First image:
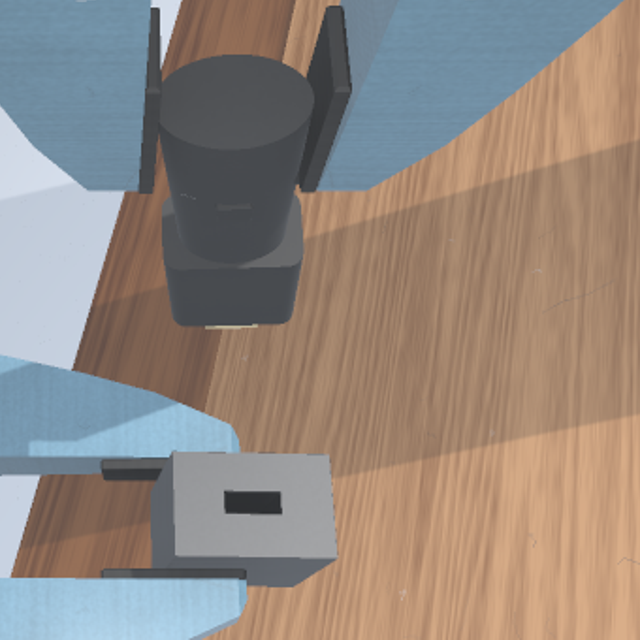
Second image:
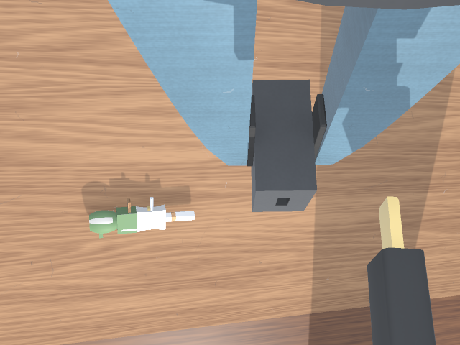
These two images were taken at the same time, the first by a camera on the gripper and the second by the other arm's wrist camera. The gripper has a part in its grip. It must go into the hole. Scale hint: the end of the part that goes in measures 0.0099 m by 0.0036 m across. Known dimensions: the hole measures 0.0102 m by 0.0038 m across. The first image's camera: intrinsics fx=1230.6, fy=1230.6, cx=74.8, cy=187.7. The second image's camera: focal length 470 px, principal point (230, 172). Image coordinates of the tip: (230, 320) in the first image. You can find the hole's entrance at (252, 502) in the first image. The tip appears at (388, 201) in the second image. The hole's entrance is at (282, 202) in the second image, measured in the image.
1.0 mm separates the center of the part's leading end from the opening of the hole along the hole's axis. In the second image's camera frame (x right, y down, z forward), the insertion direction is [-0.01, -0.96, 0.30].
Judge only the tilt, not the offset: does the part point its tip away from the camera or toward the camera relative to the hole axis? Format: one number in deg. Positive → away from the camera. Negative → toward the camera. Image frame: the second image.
10
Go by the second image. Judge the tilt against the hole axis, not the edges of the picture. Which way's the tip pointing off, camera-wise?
Away from the camera.
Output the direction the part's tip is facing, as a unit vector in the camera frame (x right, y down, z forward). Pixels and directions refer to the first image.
[0.11, 0.36, 0.92]
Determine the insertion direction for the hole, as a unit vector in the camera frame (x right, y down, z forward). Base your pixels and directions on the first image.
[-0.05, 0.43, 0.90]
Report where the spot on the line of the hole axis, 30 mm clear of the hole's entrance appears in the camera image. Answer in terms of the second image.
(286, 294)
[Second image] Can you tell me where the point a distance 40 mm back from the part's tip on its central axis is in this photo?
(400, 329)
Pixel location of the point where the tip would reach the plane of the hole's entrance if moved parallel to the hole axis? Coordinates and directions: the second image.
(387, 199)
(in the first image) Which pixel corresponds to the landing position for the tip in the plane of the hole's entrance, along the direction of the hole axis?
(230, 322)
